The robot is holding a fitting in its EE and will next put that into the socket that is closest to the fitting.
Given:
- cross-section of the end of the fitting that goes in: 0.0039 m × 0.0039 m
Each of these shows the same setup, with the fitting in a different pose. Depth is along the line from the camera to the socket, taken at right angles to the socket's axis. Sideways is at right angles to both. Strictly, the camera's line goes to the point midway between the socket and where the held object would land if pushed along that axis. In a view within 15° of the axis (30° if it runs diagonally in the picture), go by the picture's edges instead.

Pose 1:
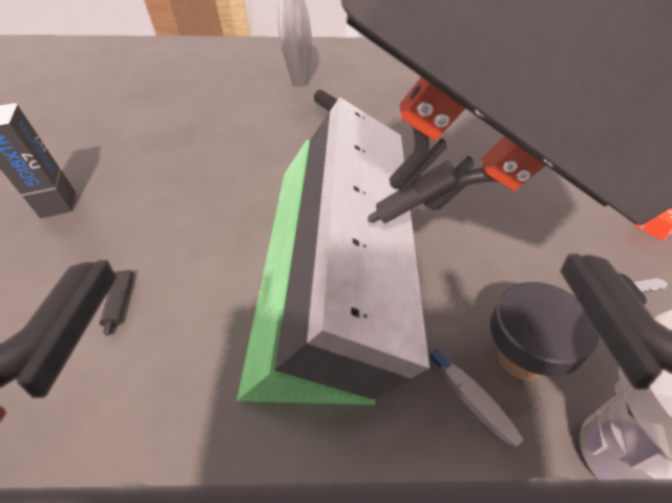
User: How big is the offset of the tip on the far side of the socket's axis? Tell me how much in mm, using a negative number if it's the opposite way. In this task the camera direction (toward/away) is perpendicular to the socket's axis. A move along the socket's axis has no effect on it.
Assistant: 4.7
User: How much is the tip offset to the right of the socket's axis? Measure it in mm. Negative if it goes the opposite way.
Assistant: -2.9

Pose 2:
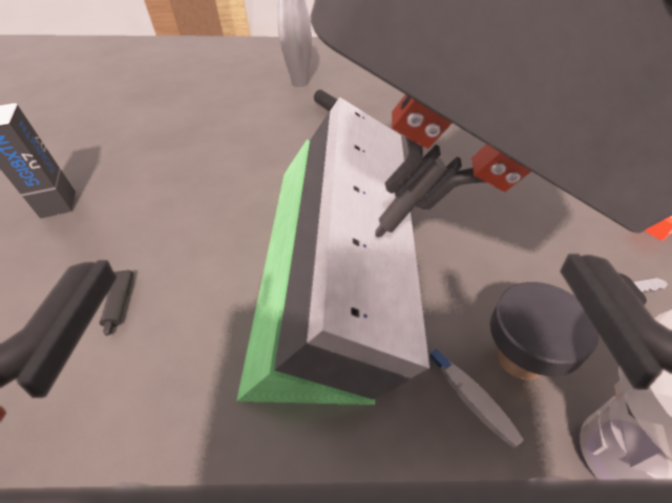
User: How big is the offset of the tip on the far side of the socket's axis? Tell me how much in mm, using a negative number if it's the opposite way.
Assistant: 2.9
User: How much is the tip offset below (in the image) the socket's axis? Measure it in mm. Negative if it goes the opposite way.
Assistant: 4.9

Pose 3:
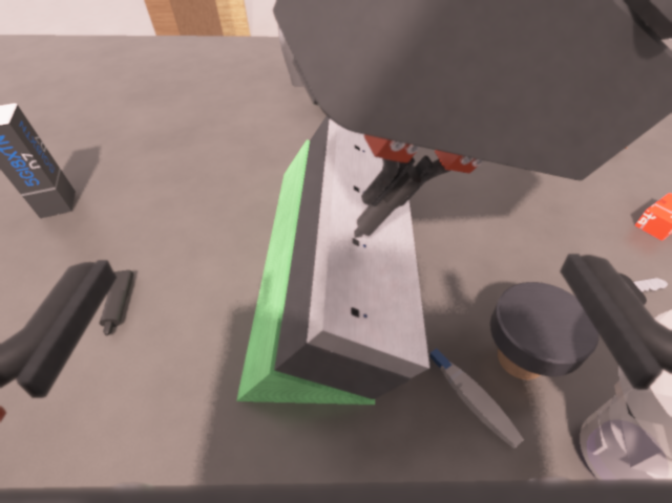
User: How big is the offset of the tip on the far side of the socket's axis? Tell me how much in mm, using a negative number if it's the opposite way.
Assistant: 3.2
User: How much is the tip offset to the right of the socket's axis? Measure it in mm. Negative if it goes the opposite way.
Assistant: -2.1

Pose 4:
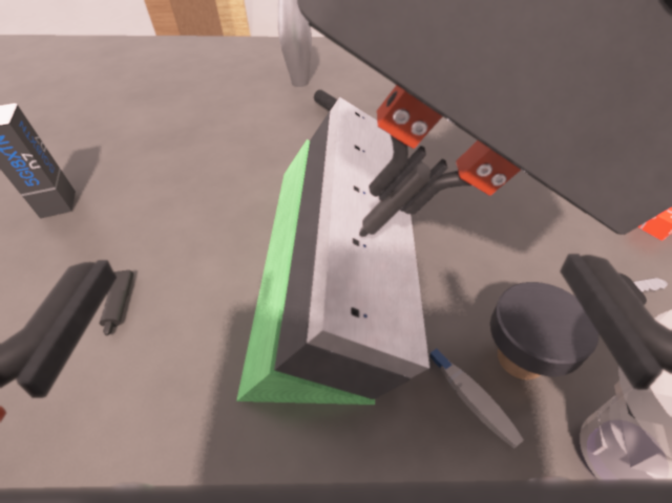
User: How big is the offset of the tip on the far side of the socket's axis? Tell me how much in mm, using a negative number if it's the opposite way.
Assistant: -1.1
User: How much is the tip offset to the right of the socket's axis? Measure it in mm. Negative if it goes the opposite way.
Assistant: -0.8

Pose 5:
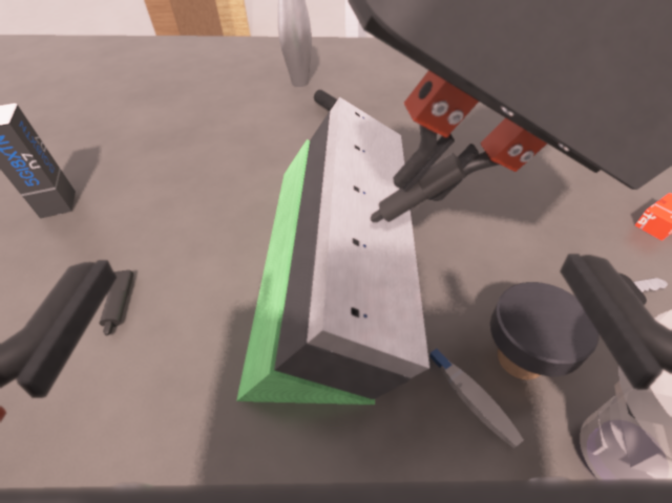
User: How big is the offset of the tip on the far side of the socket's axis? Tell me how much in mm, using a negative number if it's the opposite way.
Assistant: -1.4
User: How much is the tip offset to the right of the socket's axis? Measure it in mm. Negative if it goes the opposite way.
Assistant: -2.1

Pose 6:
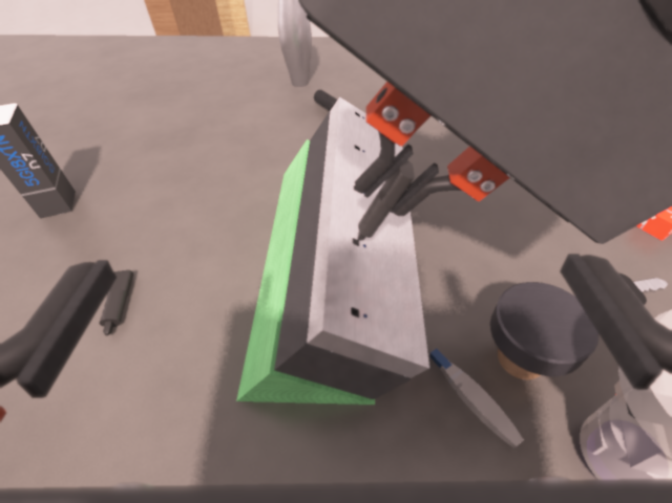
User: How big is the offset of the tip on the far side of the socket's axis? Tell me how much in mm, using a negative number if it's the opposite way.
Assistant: 0.0
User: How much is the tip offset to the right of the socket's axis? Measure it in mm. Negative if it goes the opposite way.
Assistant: 0.0
